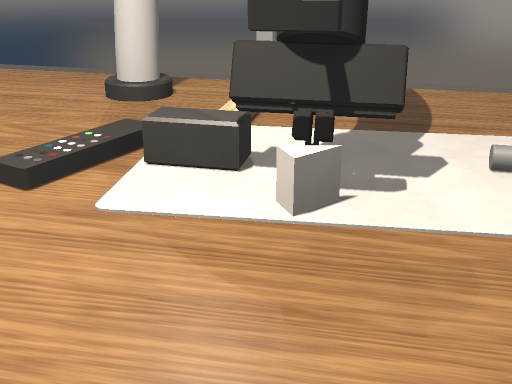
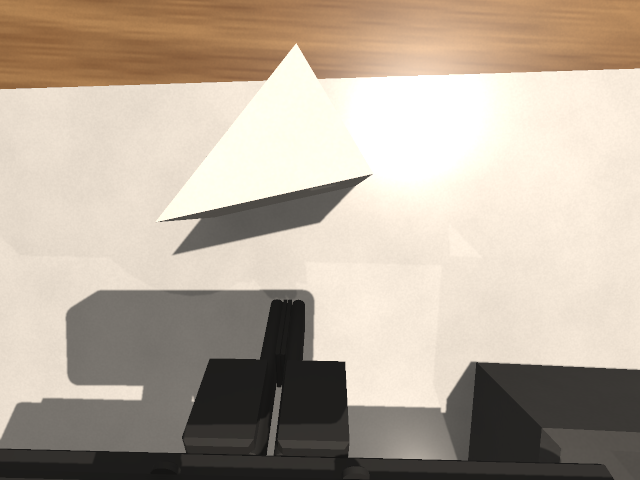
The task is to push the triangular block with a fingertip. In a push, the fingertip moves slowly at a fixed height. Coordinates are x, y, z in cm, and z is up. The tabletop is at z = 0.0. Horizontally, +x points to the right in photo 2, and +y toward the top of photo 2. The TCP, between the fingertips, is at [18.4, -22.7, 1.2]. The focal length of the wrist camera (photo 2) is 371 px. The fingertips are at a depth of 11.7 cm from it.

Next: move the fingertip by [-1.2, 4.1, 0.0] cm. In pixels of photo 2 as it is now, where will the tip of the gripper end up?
[248, 183]

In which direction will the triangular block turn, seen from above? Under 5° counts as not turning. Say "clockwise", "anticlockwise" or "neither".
clockwise

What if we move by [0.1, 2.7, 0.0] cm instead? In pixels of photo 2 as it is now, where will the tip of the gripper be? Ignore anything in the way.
[290, 229]

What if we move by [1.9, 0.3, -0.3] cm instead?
[349, 302]

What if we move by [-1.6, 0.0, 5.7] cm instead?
[159, 415]

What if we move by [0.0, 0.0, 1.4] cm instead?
[283, 331]

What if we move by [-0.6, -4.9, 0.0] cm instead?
[271, 463]
